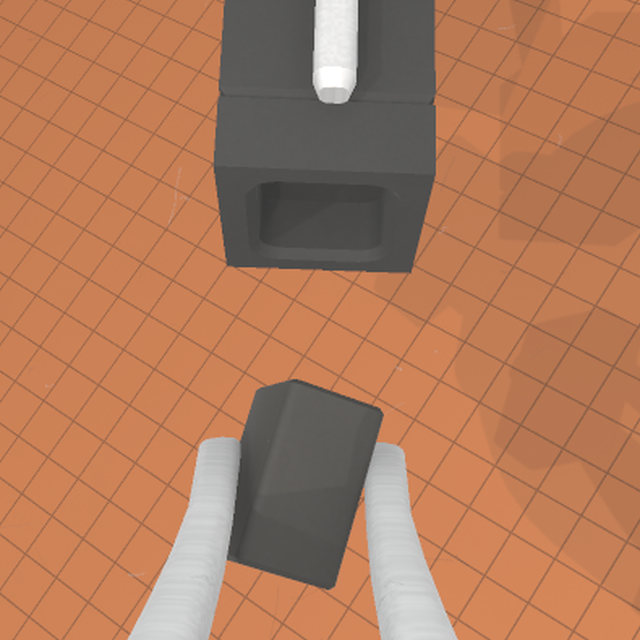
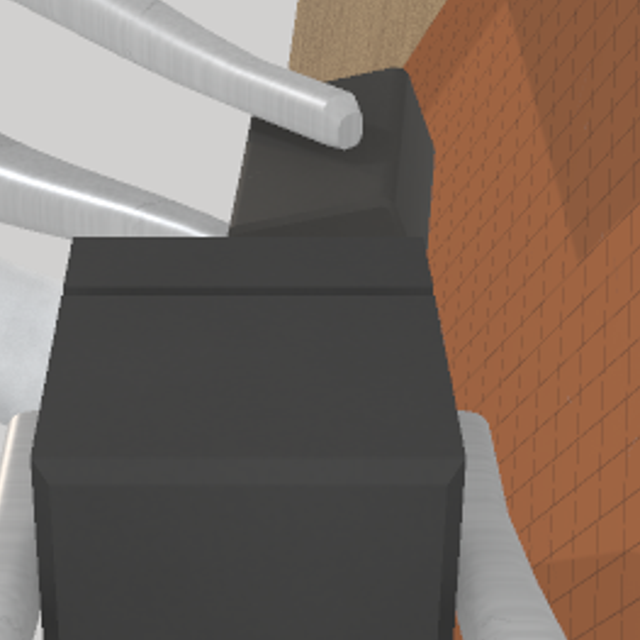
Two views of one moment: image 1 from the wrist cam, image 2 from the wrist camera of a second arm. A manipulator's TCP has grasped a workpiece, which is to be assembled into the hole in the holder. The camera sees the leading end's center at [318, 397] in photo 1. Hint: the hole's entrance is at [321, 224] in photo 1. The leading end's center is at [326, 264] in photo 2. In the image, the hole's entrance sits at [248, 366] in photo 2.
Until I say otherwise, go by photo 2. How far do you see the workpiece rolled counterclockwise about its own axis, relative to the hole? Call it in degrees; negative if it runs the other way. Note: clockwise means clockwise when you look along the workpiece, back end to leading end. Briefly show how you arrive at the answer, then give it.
Across its leading end, its midline runs from [250, 277] to [404, 249]
Matched to the hole, that would run from [245, 258] to [407, 269]
So it's rolled about 19° clockwise
Answer: -19
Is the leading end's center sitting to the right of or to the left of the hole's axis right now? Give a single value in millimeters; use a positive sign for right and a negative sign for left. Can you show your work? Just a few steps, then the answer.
Leading end at [326, 264], hole at [248, 366]
Gap along the axis ≈ 25.5 mm
Pushed straight in, it lands at [334, 370]
Its miss has a component of 86.5 px right
Scale that way ≈ 9.05 px/mm
Offset = 86.5 / 9.05 = 9.6 mm
Answer: 9.6
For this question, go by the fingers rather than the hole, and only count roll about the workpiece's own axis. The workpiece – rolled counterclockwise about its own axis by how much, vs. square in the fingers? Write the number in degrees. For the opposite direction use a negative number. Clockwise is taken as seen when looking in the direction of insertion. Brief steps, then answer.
Across its leading end, its midline runs from [250, 277] to [404, 249]
Square in the fingers, that would run from [245, 259] to [407, 268]
So it's rolled about 18° clockwise
Answer: -18
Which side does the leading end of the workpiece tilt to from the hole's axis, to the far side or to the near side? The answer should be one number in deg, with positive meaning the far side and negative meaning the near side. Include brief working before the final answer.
Leading end at [326, 264]
20 mm back along its center line: [340, 162]
If it were straight, that would be at [320, 194]
The difference has a component of 33.9 px to the near side
At about 6.91 px/mm, that's 33.9 / 6.91 = 4.9 mm
Its back end leans asin(4.9 / 20) = 14° that way, so its leading end points to the far side
Answer: 14
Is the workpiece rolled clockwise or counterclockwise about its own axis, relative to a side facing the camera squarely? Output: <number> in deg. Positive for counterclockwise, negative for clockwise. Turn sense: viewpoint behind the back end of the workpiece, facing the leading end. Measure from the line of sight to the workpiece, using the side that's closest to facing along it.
-24
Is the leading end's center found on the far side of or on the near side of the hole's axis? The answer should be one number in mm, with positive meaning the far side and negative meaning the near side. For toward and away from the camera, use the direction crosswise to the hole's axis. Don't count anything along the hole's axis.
1.0
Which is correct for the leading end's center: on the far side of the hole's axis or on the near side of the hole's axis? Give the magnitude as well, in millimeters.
Far side, 1.0 mm
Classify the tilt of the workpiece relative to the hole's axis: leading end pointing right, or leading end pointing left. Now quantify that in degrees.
Left, 8 degrees
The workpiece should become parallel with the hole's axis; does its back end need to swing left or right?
Left
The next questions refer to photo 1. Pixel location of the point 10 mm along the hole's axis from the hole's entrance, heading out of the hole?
[319, 283]
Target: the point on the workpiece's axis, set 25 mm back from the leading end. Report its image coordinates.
[272, 552]
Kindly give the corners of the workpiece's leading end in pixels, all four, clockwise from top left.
[260, 387], [295, 378], [382, 408], [339, 415]
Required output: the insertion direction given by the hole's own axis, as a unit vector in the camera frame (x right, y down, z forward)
[0.03, -0.94, 0.33]
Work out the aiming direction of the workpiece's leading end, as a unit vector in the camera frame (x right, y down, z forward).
[0.28, -0.94, 0.21]
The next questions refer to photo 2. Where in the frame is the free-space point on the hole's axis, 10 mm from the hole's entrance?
[248, 321]
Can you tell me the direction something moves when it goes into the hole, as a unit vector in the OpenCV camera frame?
[0.00, 0.48, -0.88]
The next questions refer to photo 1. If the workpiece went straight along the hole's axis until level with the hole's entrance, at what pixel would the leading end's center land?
[323, 249]
